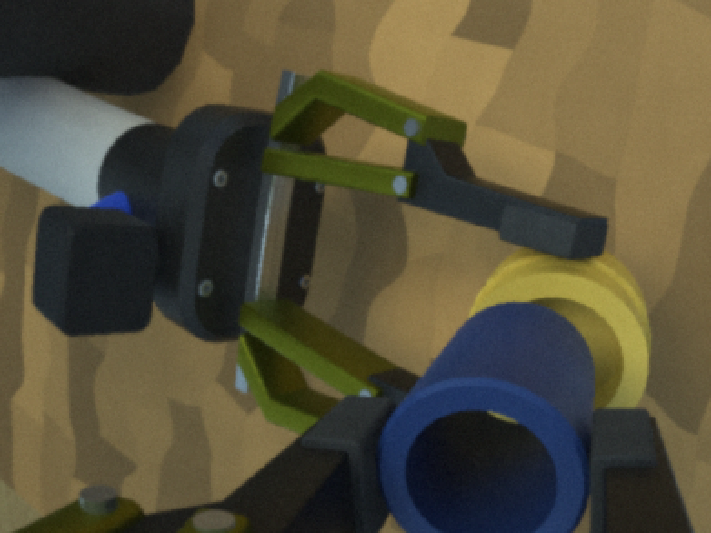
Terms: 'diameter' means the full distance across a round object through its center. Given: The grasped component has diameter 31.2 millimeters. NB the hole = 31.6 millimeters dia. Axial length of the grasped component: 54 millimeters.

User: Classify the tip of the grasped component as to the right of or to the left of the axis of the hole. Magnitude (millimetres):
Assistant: 6.6 mm left
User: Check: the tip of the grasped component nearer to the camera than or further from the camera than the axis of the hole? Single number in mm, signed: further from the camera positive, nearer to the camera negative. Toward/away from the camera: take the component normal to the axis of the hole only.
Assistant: -1.4
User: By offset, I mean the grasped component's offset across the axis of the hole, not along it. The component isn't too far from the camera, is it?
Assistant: No, it isn't.
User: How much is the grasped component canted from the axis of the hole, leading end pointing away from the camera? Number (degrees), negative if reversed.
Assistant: 2
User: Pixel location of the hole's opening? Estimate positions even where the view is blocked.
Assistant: (553, 363)
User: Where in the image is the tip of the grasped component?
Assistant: (519, 374)
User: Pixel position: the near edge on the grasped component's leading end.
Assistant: (537, 304)
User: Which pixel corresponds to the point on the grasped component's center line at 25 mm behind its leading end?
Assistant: (504, 414)
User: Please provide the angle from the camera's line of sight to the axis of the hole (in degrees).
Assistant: 19
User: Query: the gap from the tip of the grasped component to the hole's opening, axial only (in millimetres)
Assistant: 15.9
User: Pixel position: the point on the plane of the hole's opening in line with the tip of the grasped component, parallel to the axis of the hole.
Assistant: (526, 351)
